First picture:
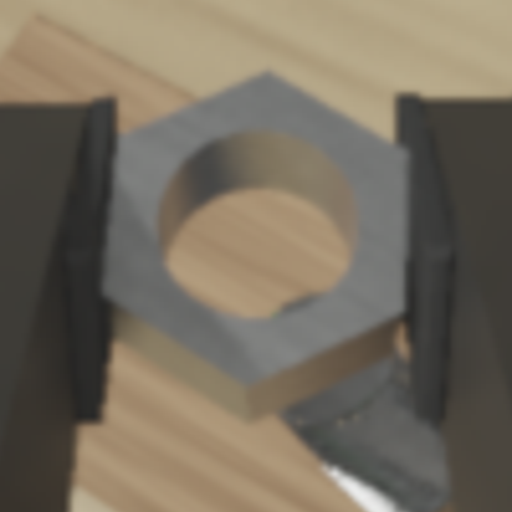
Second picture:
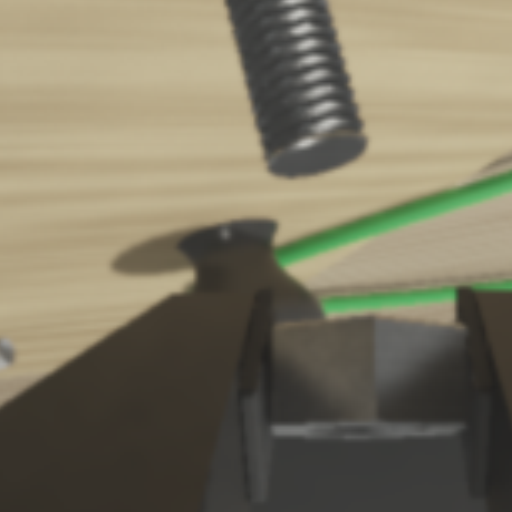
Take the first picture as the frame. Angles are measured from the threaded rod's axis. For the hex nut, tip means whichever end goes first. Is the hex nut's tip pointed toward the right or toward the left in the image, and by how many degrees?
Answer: Toward the left, 14°
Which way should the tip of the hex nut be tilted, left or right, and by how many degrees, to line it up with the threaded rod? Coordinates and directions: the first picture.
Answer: Right, 14 degrees
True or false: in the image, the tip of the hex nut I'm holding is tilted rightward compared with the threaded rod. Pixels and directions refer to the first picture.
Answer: False
